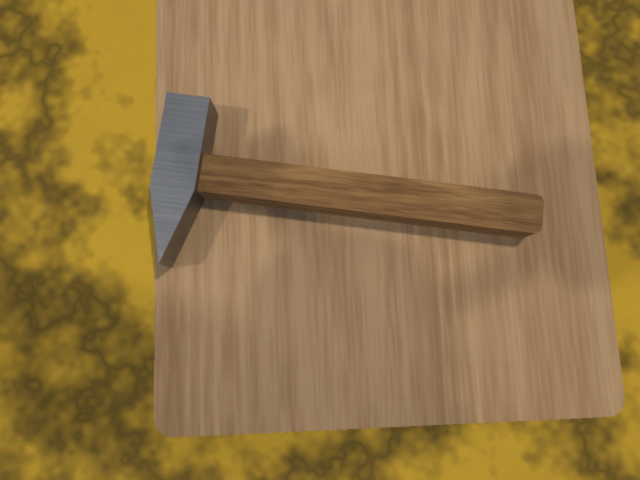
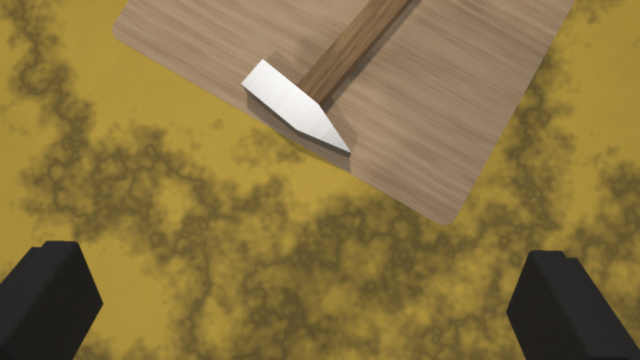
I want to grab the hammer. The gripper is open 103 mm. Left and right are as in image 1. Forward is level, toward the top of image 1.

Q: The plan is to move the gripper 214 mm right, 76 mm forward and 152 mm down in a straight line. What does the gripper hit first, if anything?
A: Nothing
